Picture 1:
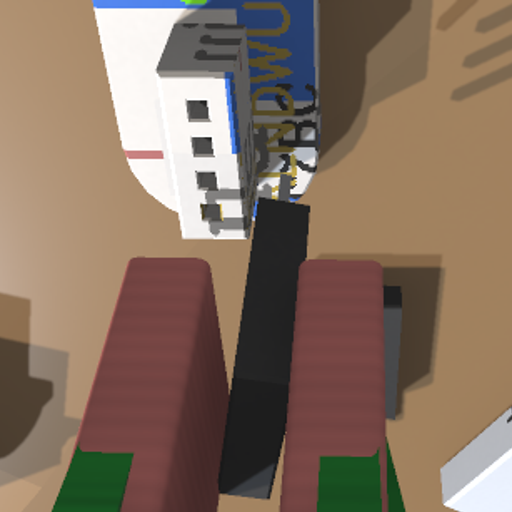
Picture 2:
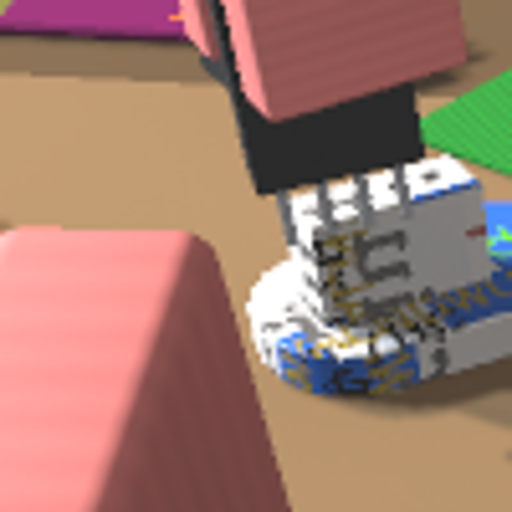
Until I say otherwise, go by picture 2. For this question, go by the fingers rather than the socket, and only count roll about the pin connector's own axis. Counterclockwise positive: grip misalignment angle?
-11°
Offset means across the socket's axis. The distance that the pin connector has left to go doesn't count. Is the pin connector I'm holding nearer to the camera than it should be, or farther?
It's nearer than it should be.
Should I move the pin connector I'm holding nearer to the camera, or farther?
I should move it farther.
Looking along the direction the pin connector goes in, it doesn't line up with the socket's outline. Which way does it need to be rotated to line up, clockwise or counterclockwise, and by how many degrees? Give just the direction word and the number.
counterclockwise 11
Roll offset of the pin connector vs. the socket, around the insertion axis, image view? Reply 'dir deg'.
cw 11
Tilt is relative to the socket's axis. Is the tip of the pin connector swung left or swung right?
It's swung right.
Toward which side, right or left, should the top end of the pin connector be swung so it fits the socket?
right
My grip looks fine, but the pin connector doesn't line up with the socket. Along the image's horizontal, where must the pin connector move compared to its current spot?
To the right of it.
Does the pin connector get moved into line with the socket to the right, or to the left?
right
